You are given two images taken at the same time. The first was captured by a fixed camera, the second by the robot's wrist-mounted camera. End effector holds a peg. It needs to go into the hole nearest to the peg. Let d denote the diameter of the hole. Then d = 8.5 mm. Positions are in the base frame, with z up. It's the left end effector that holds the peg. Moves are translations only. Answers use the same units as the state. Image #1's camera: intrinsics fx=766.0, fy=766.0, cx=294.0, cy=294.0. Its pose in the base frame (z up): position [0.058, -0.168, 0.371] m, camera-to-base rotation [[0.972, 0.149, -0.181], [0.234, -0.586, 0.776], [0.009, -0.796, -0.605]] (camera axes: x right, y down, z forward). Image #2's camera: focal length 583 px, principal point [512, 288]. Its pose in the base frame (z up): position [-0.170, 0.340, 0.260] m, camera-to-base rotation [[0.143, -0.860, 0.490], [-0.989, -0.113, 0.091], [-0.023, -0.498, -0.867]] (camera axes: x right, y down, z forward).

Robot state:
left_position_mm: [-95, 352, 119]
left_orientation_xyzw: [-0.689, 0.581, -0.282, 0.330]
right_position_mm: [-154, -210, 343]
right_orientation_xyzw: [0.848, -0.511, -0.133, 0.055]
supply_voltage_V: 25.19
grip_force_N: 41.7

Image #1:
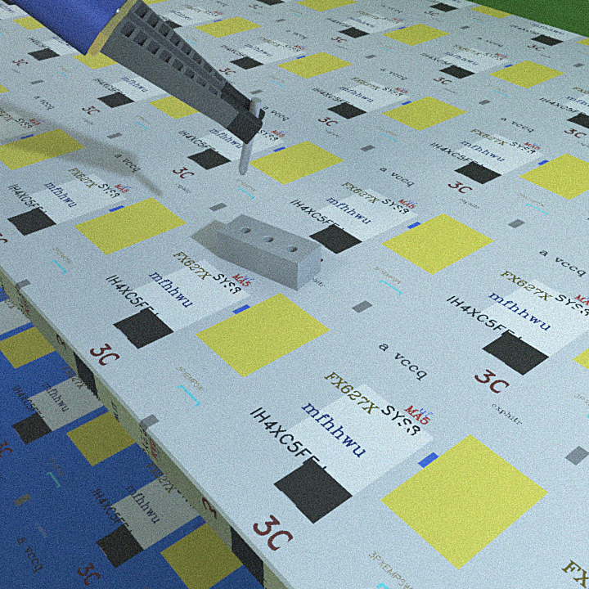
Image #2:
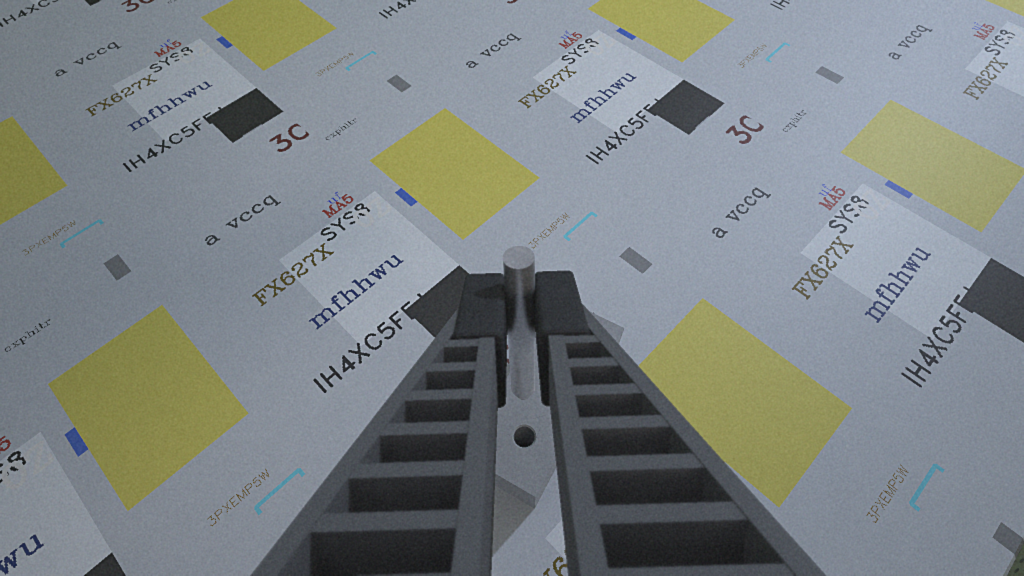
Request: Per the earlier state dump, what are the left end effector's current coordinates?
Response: [-95, 352, 119]
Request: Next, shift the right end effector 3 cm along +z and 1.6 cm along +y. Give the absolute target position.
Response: [-154, -194, 373]
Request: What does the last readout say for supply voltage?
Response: 25.19 V
